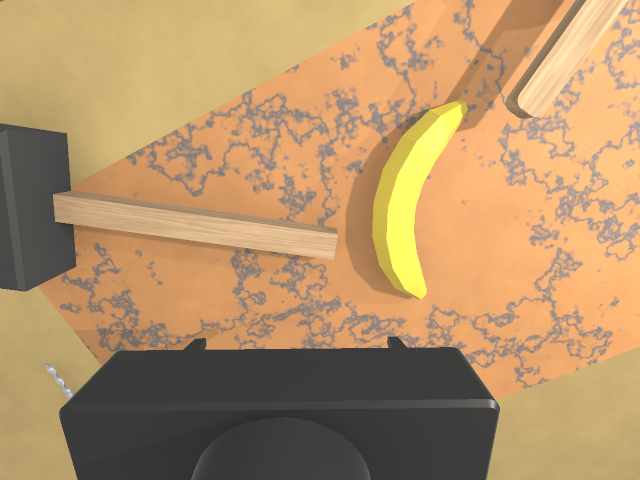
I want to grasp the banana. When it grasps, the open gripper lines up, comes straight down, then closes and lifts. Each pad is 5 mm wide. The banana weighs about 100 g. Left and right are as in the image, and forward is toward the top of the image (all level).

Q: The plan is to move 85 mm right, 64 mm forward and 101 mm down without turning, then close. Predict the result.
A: It's held firmly, and lifts cleanly.

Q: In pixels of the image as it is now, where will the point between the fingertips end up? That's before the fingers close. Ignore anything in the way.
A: (405, 199)

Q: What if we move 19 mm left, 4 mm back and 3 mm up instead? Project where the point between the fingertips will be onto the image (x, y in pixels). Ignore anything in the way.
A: (263, 349)

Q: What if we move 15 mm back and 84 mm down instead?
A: (303, 297)
